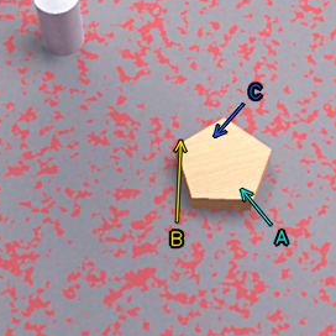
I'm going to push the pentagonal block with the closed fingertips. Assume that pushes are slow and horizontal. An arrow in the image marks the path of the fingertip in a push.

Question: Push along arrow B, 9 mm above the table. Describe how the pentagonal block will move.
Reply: It slides, and turns clockwise by about 15° (seen from above).
